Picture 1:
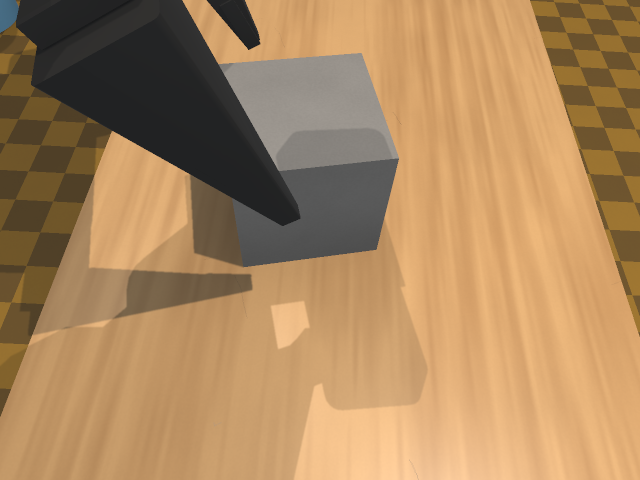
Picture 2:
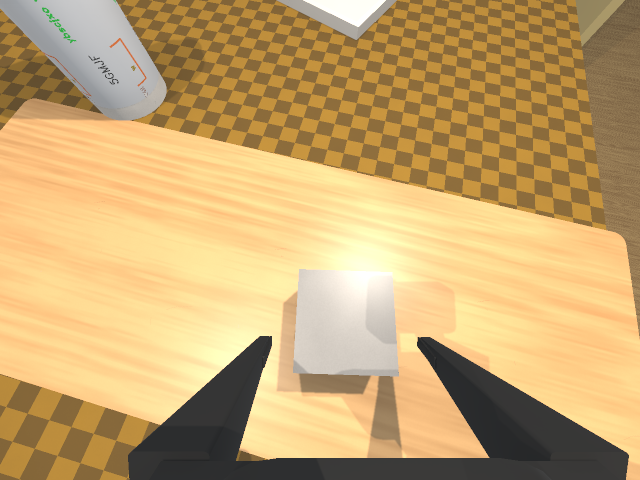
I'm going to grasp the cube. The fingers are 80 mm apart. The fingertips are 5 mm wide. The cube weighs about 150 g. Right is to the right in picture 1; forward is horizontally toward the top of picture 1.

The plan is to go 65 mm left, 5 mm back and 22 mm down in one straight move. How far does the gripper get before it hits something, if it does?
All the way
